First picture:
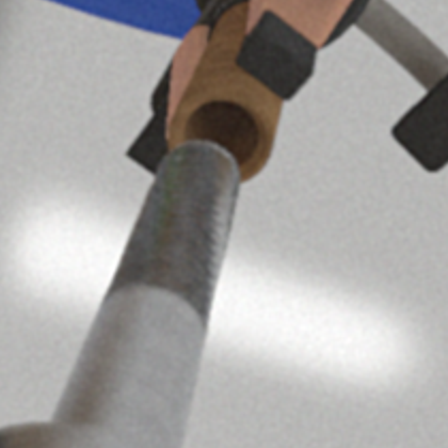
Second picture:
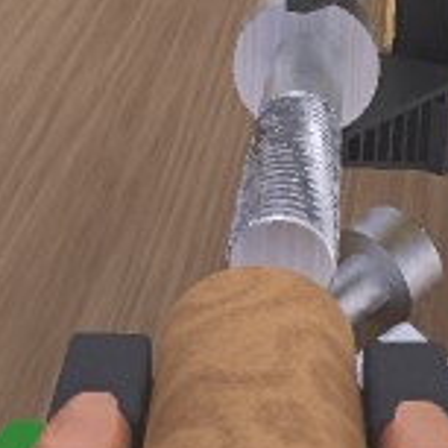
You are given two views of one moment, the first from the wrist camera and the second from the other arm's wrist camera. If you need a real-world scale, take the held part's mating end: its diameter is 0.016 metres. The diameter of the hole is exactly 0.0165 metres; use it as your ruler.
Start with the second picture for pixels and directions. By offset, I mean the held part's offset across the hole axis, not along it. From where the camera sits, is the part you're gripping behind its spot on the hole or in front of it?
Behind
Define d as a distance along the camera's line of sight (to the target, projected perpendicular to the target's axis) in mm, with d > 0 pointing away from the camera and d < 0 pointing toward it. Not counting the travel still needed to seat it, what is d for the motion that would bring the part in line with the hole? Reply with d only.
-2.4
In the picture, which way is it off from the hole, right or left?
right
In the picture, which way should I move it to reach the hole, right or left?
left
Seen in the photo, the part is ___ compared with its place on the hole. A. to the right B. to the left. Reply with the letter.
A
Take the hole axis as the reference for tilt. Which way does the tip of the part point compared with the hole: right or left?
Left
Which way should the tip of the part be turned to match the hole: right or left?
Right
